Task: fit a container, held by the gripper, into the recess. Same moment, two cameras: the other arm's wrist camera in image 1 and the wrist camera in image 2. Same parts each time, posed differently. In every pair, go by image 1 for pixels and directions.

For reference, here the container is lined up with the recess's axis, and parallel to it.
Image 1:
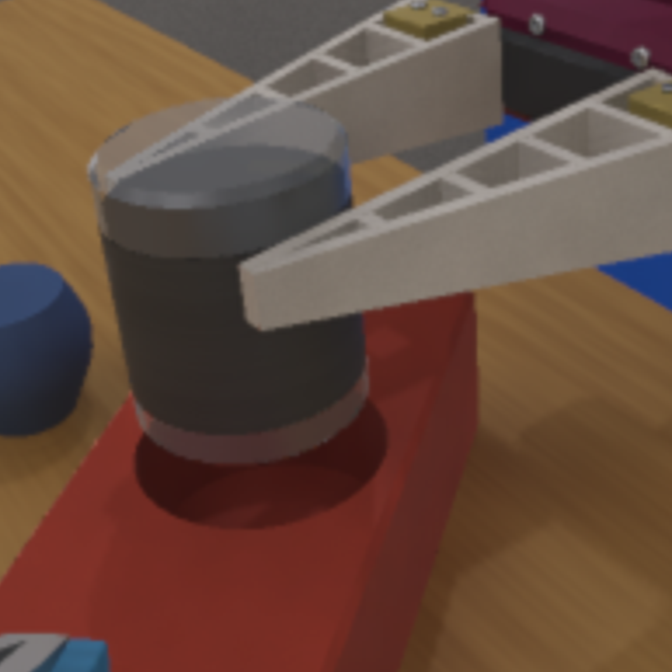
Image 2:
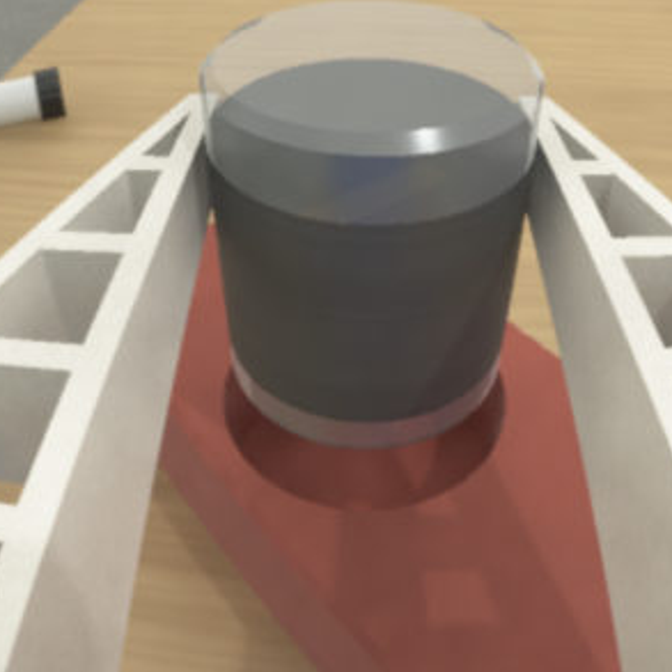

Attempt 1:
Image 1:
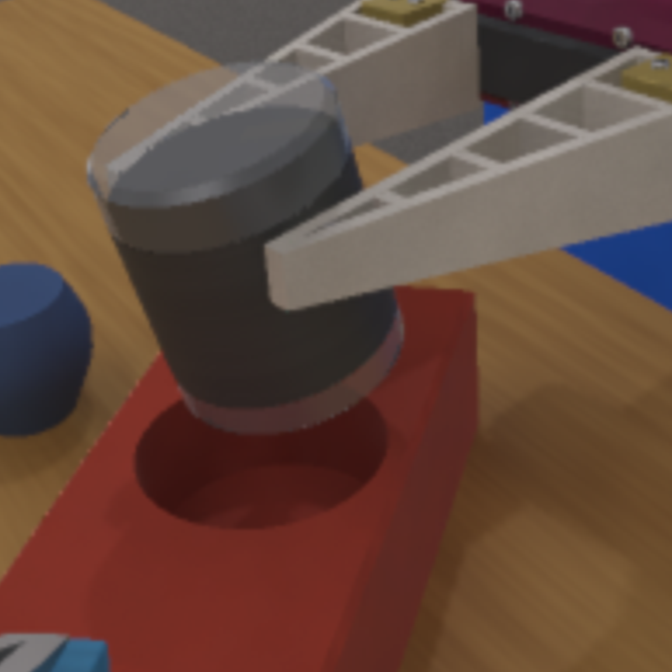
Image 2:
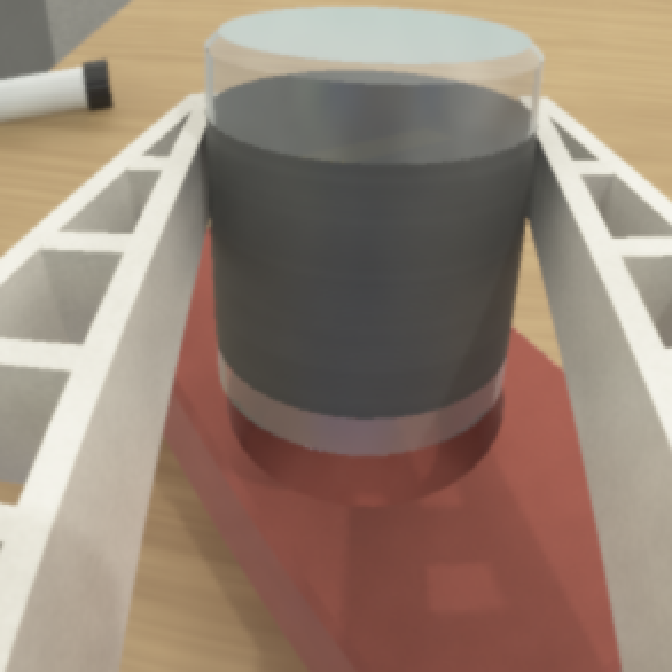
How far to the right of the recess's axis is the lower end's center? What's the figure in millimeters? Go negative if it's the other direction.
+9.6
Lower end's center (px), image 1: [292, 358]

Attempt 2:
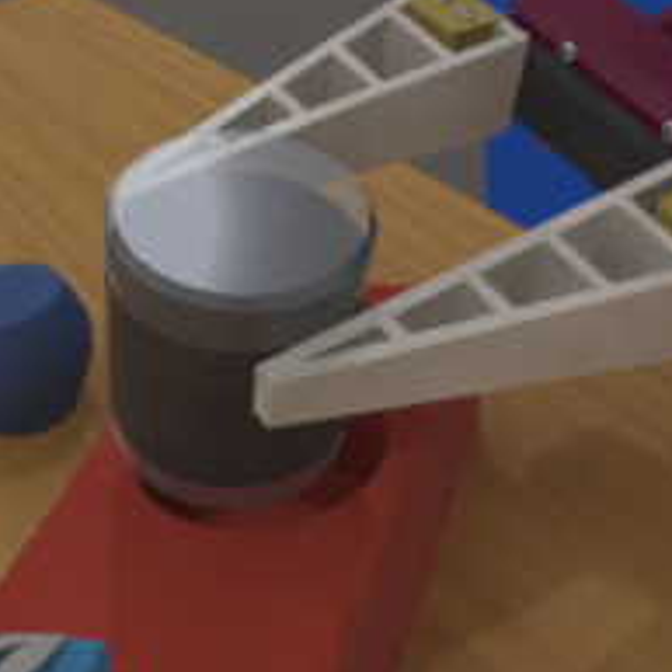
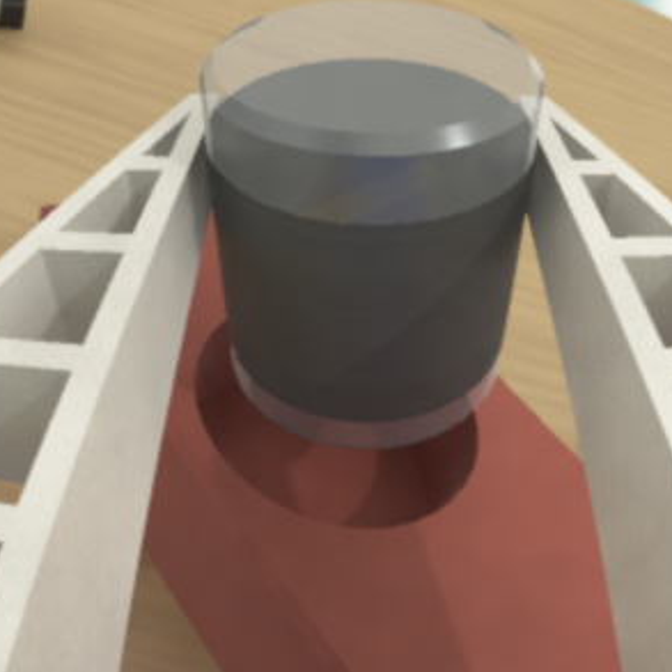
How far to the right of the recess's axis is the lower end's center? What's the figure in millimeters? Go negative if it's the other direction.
-6.1
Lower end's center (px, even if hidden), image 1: [227, 419]

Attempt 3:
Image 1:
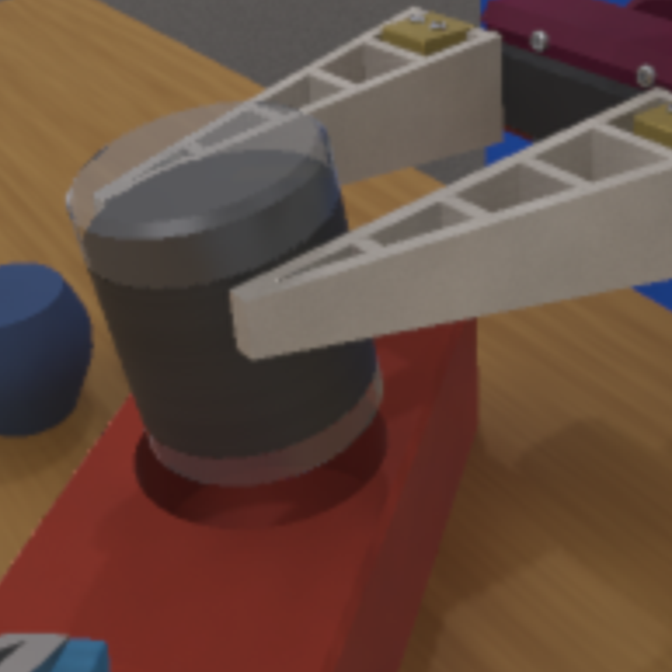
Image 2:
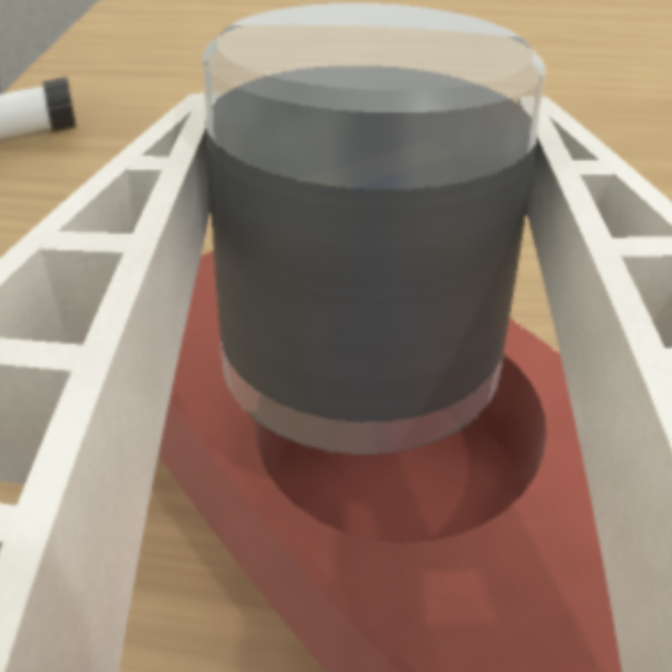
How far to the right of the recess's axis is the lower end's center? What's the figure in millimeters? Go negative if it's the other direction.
+2.4
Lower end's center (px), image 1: [266, 411]

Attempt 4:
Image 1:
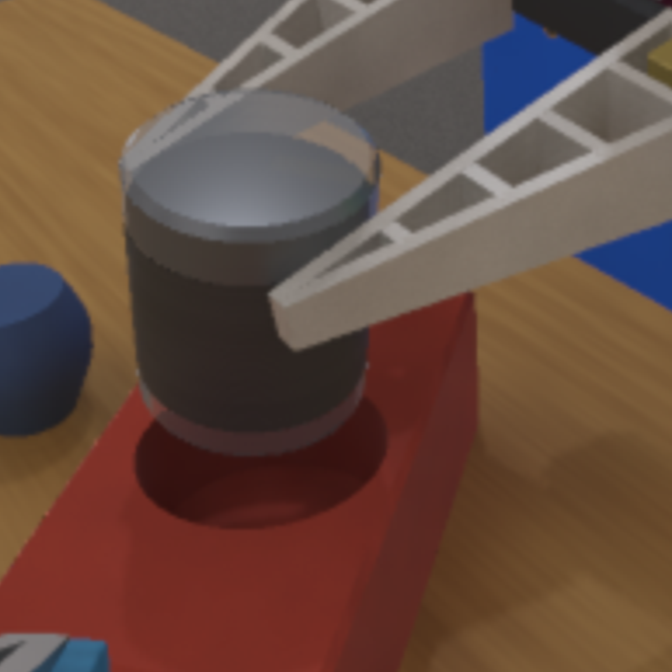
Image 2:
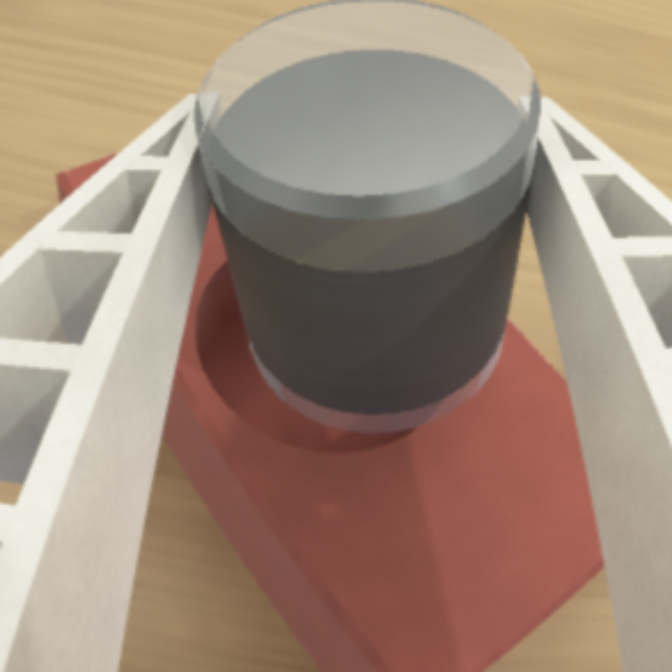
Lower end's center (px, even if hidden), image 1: [252, 377]

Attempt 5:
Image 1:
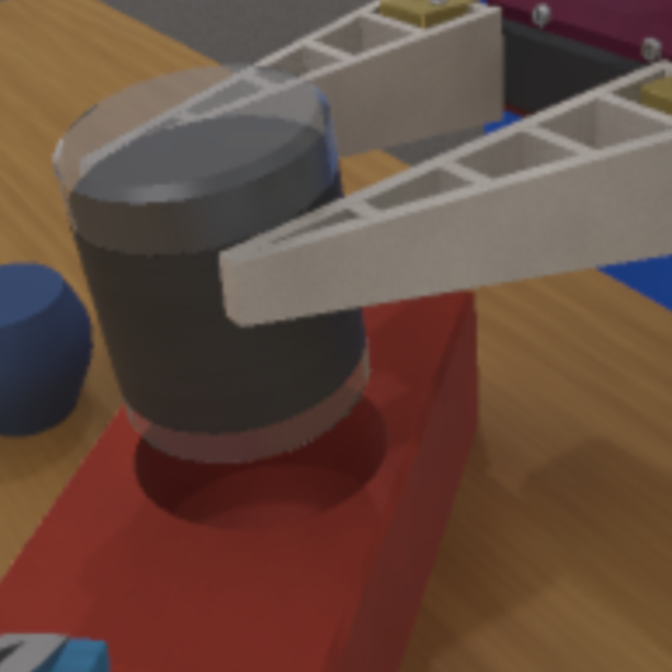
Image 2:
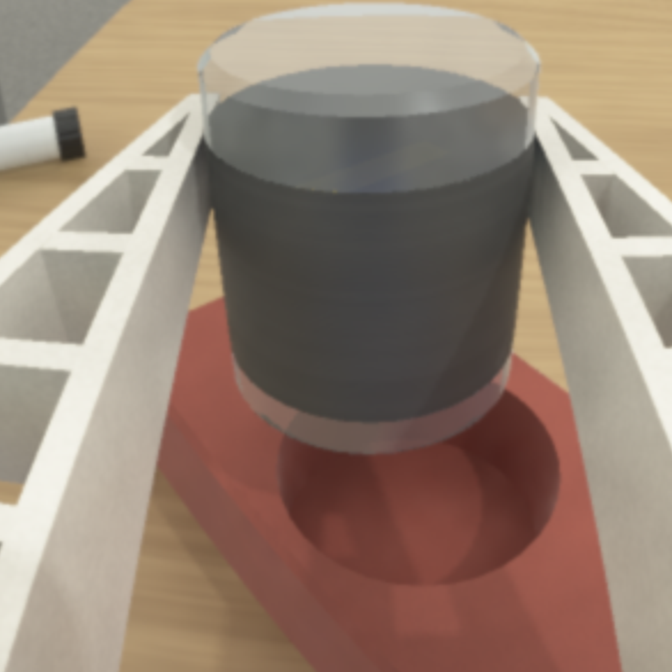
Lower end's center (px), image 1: [248, 386]
